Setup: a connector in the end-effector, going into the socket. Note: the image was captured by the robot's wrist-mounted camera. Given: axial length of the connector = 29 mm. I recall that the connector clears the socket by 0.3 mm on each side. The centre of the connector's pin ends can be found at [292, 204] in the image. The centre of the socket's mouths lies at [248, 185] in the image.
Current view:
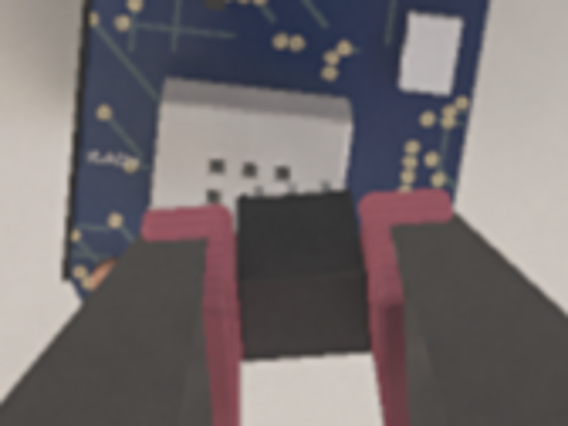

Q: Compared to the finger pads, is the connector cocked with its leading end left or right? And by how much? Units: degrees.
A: 1° left

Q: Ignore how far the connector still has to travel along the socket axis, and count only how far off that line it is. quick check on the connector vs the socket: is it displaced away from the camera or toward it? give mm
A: away from the camera, 0.8 mm

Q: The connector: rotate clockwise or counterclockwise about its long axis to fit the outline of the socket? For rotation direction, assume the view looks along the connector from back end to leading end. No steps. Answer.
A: Clockwise

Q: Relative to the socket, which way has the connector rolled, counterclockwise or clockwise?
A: Counterclockwise

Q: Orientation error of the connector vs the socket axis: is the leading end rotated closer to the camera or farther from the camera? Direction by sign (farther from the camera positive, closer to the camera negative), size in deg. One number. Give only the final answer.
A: 1

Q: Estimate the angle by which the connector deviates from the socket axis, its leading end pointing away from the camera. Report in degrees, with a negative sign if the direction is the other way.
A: 1

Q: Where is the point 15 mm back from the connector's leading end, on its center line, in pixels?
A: [298, 258]

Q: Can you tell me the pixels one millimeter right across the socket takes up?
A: 9.4

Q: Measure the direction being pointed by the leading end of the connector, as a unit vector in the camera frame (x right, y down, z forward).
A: [-0.01, -0.37, 0.93]

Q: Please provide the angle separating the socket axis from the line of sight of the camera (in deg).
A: 20

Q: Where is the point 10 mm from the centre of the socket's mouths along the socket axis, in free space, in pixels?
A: [248, 220]

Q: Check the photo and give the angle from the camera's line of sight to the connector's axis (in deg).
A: 20

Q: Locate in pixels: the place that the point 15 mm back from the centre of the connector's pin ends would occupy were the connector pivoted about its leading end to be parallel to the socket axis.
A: [296, 260]

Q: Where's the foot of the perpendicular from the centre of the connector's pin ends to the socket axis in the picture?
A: [248, 198]

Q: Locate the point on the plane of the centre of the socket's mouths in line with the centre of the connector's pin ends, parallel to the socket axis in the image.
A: [292, 191]
